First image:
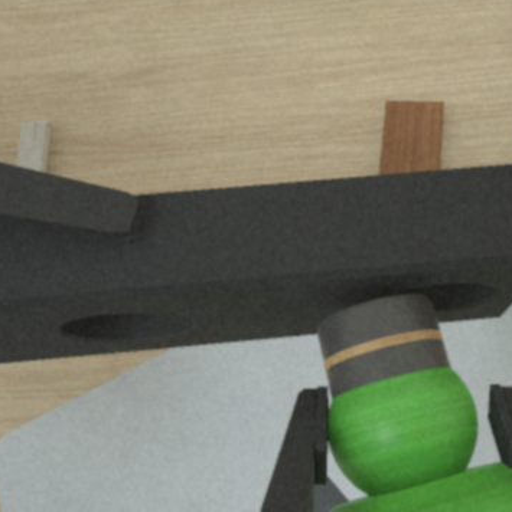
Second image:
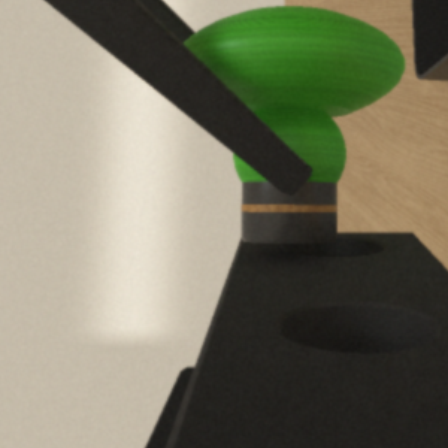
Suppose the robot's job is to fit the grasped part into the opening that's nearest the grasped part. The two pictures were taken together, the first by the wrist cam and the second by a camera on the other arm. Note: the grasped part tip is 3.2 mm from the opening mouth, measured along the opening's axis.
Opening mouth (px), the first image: (434, 301)
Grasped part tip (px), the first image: (373, 312)
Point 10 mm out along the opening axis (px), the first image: (443, 359)
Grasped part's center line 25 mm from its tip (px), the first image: (416, 478)
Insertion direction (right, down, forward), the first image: [-0.09, -0.90, 0.42]
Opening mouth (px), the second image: (333, 245)
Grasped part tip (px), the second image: (289, 241)
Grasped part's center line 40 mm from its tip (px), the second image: (290, 42)
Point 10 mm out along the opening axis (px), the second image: (333, 198)
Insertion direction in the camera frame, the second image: [0.00, 1.00, 0.03]
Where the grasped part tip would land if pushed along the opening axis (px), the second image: (289, 257)
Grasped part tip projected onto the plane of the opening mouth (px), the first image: (371, 293)
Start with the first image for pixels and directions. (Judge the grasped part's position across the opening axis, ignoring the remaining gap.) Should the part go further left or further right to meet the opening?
right
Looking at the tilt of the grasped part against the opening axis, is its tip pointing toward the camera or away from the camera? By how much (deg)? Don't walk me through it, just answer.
Toward, 1 degree
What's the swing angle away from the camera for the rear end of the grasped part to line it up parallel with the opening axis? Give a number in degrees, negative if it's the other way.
-1
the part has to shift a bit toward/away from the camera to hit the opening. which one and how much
away, 10.6 mm
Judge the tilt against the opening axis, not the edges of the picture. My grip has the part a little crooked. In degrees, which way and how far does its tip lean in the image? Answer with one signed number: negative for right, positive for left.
8°
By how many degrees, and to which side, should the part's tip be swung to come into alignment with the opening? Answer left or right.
8 degrees, right
